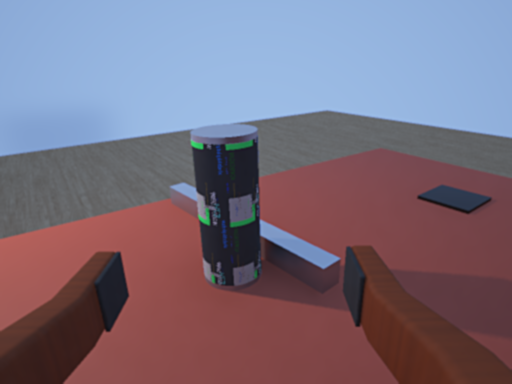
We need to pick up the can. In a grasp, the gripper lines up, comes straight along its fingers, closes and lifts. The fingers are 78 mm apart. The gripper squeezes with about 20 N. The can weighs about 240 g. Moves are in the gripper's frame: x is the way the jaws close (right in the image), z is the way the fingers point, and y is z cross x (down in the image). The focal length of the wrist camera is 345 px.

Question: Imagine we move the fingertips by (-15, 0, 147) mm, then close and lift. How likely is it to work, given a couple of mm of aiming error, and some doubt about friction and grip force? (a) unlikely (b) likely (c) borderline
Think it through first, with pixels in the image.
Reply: Open fingertips: (174, 160) and (277, 157)
Their height above the table: 117 mm
Way in: clear.
The fingers overlap it by 5 mm from their tips.
They meet a corner or a slope.
That's too steep for friction to hold.
Answer: a

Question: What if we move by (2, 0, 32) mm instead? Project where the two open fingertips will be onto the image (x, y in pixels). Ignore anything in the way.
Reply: (156, 231) and (332, 227)

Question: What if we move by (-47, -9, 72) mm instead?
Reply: (84, 185) and (227, 181)

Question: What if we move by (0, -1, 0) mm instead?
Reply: (125, 272) and (344, 267)

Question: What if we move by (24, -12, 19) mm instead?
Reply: (198, 218) and (396, 213)
